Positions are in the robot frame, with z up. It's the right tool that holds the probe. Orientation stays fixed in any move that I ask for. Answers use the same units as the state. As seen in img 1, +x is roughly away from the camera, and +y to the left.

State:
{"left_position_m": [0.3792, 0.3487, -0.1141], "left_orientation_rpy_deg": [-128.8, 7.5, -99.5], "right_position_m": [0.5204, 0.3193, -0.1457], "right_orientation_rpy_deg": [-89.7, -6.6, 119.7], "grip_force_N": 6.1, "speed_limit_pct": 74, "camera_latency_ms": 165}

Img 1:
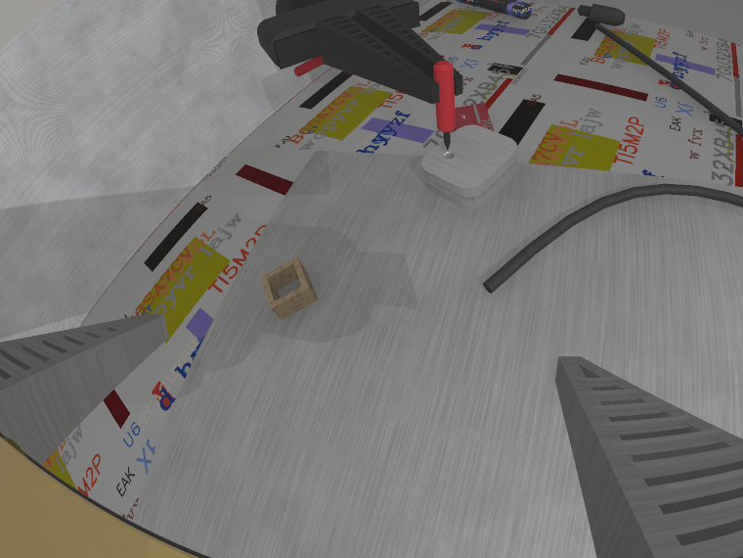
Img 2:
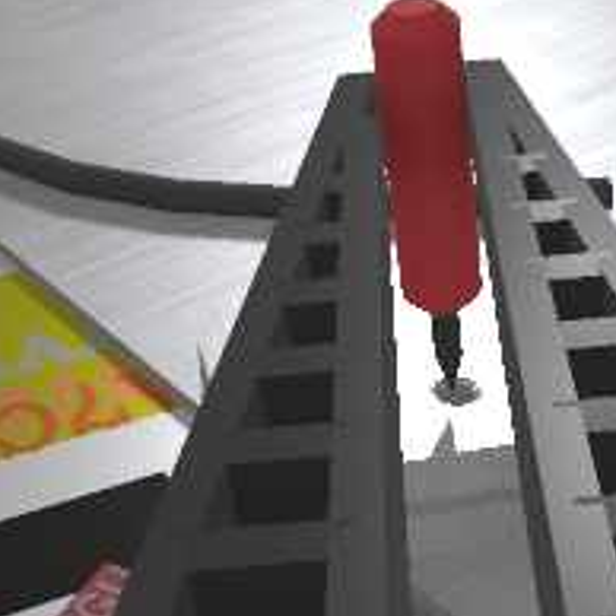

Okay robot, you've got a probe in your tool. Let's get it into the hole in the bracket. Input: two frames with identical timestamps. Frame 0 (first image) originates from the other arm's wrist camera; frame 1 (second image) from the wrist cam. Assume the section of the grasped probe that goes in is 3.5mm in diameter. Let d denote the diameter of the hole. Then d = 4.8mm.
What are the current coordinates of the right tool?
[0.5204, 0.3193, -0.1457]
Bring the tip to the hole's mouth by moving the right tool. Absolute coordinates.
[0.5183, 0.3190, -0.1475]
